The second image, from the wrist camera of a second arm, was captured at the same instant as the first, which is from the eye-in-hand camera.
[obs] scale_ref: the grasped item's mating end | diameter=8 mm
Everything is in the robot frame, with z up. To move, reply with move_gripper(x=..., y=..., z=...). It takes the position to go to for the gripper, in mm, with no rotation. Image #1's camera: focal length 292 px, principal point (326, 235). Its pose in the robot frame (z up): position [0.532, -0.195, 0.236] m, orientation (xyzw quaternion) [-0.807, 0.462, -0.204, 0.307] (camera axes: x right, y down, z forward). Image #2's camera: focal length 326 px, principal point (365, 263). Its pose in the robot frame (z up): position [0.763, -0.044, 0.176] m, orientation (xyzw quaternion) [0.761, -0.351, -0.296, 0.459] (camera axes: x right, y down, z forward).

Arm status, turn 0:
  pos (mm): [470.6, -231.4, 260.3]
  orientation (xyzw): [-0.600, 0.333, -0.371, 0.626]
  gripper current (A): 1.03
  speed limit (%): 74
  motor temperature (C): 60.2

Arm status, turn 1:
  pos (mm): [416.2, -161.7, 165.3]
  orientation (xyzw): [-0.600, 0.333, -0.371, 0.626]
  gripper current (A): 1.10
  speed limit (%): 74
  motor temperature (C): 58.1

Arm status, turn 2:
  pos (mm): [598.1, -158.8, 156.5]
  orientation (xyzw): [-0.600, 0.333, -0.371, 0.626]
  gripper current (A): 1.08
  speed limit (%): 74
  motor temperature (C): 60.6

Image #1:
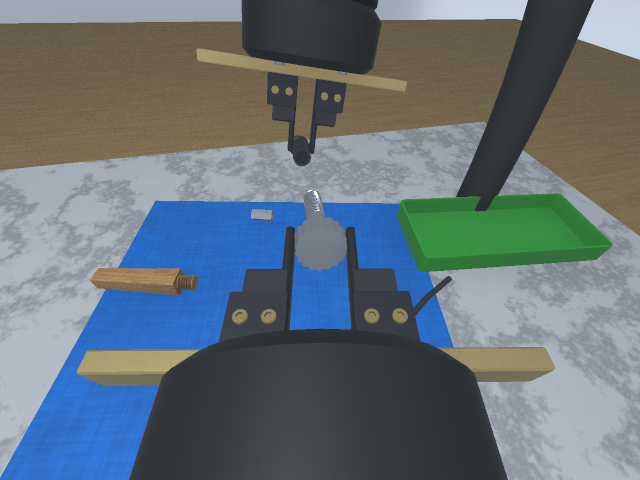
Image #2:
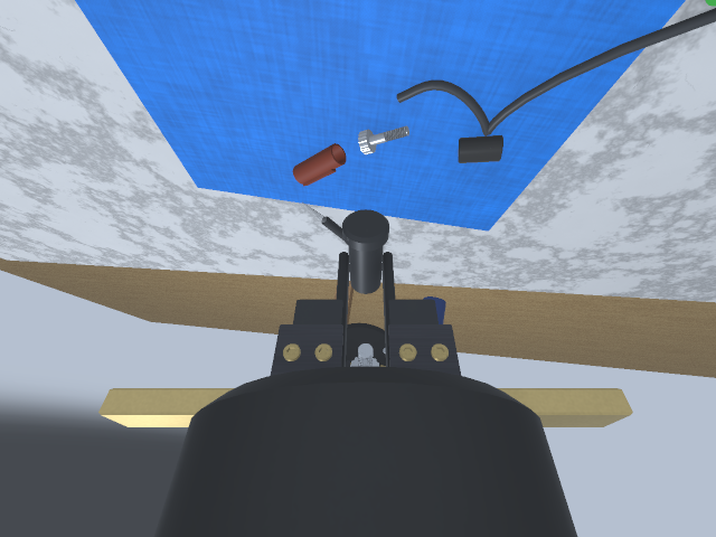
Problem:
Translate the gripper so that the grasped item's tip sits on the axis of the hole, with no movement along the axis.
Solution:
move_gripper(x=598.1, y=-158.9, z=156.4)

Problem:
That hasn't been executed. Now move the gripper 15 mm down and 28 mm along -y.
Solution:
move_gripper(x=598.1, y=-186.8, z=141.5)

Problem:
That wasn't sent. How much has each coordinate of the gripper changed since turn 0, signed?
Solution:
[127.5, 72.6, -103.8]
